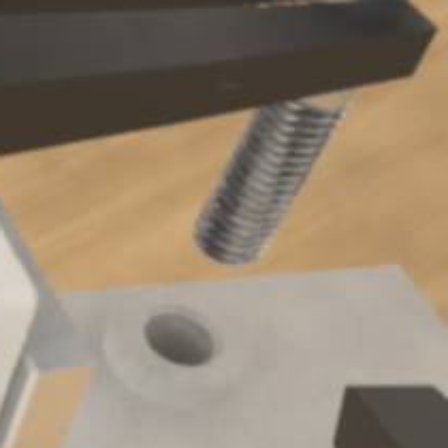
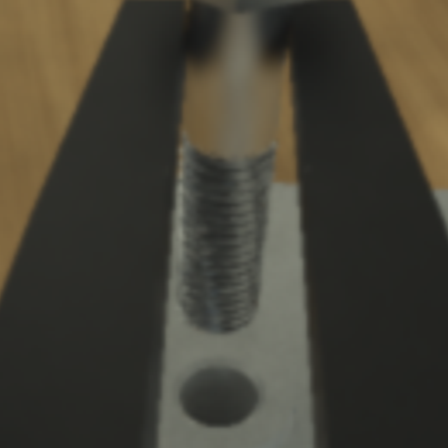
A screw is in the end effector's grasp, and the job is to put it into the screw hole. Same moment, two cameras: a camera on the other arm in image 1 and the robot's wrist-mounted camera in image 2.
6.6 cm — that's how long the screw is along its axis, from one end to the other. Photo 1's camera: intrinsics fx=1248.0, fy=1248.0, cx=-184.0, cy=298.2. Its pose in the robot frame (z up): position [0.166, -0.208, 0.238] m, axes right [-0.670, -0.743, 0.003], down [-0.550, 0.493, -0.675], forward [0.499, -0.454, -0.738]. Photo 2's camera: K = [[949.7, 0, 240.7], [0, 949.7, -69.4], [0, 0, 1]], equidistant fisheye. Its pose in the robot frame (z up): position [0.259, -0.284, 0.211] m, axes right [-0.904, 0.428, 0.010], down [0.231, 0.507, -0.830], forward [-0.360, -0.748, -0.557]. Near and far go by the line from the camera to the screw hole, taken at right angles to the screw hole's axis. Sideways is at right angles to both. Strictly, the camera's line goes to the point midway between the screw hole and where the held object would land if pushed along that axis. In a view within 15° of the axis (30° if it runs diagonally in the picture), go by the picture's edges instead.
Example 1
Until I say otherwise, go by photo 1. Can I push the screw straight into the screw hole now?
Yes. It's lined up and straight, so slide it straight in.

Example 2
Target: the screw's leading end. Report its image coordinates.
(225, 243)

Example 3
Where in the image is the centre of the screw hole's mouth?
(181, 335)

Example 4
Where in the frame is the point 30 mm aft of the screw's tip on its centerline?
(303, 101)

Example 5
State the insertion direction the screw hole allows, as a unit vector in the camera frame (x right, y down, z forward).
[-0.12, 0.69, 0.71]

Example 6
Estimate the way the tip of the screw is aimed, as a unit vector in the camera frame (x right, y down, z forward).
[-0.14, 0.66, 0.74]

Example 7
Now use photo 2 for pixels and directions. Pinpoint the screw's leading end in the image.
(217, 306)

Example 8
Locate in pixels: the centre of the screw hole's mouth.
(218, 392)

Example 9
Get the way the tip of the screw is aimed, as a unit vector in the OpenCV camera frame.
[-0.06, 0.89, 0.45]

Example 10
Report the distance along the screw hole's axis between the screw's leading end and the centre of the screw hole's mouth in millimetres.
22.3 mm

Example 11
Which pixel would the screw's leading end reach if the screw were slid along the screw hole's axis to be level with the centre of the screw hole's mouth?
(217, 393)

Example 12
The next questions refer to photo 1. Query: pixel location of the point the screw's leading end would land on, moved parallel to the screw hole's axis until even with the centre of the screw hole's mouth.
(180, 333)
